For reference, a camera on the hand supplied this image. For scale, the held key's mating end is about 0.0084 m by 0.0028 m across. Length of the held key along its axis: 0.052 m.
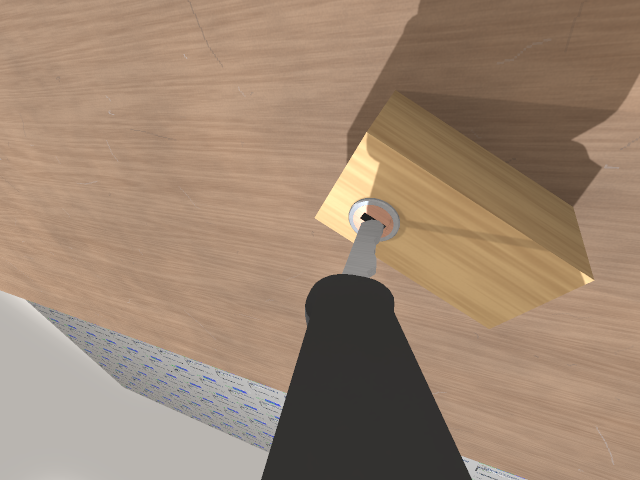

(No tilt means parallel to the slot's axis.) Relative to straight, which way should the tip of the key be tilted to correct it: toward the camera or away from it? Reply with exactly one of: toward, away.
toward

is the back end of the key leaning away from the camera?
no

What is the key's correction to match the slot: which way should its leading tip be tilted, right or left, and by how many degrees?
Right, 3.0 degrees

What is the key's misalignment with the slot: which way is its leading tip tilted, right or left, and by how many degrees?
Left, 3.0 degrees

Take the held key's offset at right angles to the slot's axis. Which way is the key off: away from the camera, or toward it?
toward

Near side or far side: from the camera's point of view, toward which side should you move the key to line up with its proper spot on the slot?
Far side

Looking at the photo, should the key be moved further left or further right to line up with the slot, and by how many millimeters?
Further left, 1 mm

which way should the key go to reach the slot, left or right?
left

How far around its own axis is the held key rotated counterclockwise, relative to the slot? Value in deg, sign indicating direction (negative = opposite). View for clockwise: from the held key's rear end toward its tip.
28.4

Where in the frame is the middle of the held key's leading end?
(374, 223)

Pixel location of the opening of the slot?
(372, 222)

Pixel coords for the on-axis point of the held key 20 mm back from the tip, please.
(365, 255)

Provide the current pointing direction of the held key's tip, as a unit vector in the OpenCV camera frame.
[0.28, -0.50, 0.82]

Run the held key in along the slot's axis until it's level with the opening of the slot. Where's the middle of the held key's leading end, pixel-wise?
(376, 219)

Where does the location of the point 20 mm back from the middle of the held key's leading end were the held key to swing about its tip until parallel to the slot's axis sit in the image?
(357, 263)
